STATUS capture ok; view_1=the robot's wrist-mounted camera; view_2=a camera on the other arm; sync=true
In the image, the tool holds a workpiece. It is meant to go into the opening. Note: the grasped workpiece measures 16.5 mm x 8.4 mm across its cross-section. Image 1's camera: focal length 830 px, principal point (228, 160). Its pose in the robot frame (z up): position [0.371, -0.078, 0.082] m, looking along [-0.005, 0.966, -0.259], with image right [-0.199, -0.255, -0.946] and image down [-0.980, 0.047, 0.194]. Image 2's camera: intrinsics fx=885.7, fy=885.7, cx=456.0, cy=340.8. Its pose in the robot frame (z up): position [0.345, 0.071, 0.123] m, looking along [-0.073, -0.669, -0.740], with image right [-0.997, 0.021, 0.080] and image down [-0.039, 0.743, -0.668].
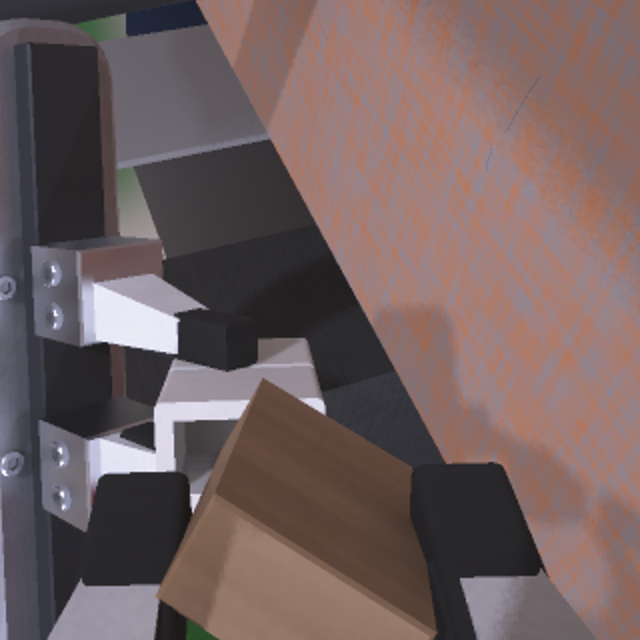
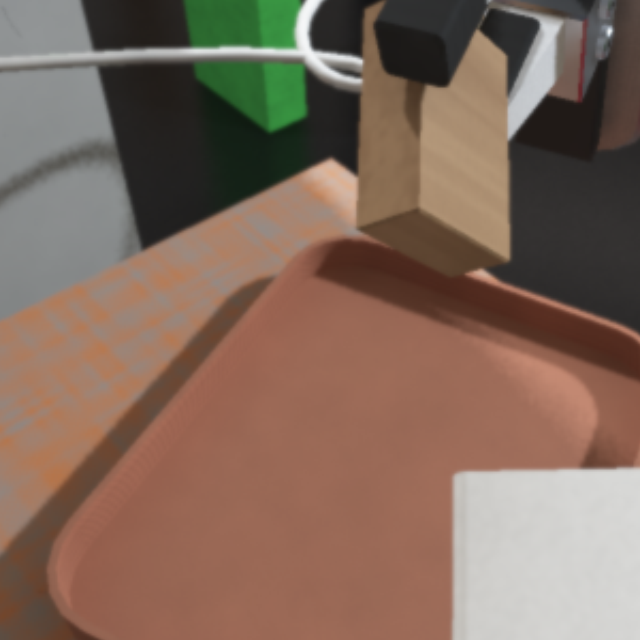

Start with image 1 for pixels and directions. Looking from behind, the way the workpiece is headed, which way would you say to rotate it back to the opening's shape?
Counterclockwise.
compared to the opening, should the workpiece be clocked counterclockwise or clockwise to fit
counterclockwise
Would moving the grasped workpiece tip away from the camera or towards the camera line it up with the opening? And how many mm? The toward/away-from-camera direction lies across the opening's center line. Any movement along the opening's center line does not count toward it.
Away, 11.1 mm
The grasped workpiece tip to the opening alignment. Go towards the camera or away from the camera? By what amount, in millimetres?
Away, 11.1 mm
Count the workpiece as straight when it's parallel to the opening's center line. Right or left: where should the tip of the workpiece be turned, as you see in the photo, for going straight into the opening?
left
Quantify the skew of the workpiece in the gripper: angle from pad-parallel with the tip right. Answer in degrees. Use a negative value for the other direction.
7.3
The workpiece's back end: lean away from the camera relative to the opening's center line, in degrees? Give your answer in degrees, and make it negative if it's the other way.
0.4
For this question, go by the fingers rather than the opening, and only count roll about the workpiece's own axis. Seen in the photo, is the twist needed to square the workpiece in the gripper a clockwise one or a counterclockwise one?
It's a counterclockwise twist.
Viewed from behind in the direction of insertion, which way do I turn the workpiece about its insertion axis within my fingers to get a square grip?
Anticlockwise
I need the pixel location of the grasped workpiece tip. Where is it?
(315, 456)
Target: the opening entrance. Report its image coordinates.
(241, 456)
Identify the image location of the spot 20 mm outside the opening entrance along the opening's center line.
(237, 522)
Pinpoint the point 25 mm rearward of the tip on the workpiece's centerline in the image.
(294, 595)
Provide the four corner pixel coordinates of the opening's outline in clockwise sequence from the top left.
(172, 421), (306, 417), (309, 491), (176, 494)
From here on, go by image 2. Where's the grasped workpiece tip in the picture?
(435, 247)
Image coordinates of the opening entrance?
(553, 509)
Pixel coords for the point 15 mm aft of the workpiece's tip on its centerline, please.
(437, 125)
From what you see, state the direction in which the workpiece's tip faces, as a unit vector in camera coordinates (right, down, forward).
[0.00, 0.95, -0.30]
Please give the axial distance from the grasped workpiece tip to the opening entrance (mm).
31.0 mm
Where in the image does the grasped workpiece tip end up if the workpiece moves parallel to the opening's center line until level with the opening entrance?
(431, 533)
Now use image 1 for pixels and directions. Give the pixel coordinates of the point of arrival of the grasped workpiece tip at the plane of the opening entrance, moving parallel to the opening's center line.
(299, 372)
